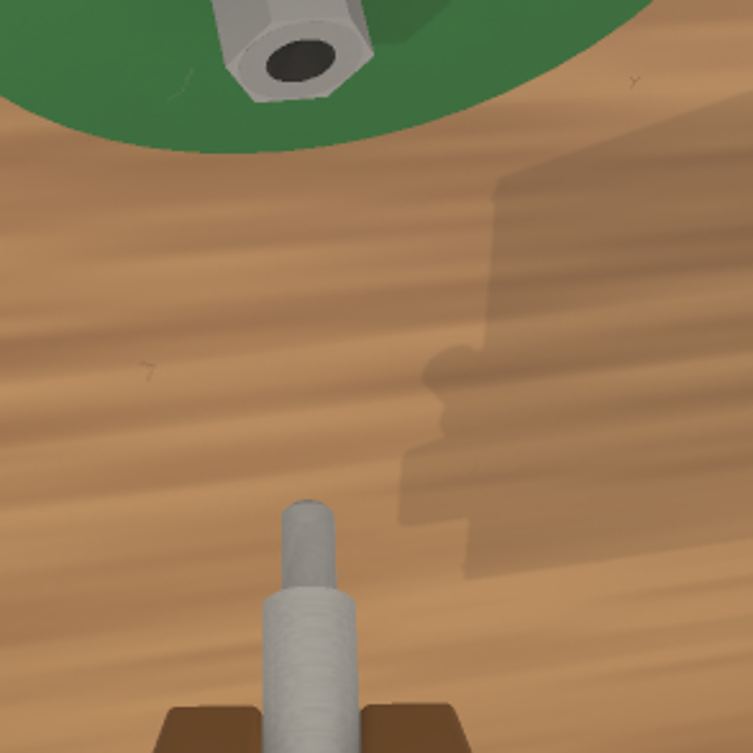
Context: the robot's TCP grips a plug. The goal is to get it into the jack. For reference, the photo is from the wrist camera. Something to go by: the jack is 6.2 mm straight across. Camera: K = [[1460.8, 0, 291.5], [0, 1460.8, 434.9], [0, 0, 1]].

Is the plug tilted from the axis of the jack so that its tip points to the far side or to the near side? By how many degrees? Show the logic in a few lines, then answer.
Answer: If it were straight, the plug would be seen about 73° from end-on
It's seen about 61° from end-on
Its rear end leans 73 - 61 = 12° to the near side, so its tip points to the far side
=> 12° to the far side

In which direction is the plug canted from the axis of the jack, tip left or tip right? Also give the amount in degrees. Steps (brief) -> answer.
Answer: Tip at (307, 508)
20 mm back along its center line: (310, 692)
If it were straight, that would be at (347, 699)
The difference has a component of 32.6 px left
At about 10.31 px/mm, that's 32.6 / 10.31 = 3.2 mm
Its rear end leans asin(3.2 / 20) = 9° that way, so its tip points right
=> 9° right

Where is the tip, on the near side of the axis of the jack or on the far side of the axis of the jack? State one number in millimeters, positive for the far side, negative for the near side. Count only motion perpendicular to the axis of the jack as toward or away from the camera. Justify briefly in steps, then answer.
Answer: Tip at (307, 508), jack at (300, 61)
Gap along the axis ≈ 28.7 mm
Pushed straight in, it lands at (257, 263)
Its miss has a component of 185.8 px to the far side
Scale that way ≈ 5.2 px/mm
Offset = 185.8 / 5.2 = 35.7 mm
=> 35.7
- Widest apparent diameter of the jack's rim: 71 px
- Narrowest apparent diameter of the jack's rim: 41 px
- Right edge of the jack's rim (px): (335, 53)
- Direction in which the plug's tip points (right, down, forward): [-0.01, -0.85, 0.53]
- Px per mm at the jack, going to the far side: 6.7
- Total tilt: 15°
